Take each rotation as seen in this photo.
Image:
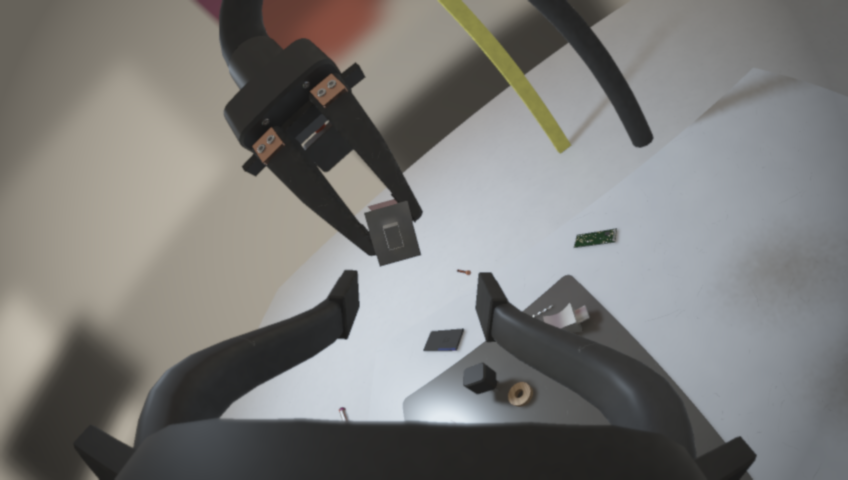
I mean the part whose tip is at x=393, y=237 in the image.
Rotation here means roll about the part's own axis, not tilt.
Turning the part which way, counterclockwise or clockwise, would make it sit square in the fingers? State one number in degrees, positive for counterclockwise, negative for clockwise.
26
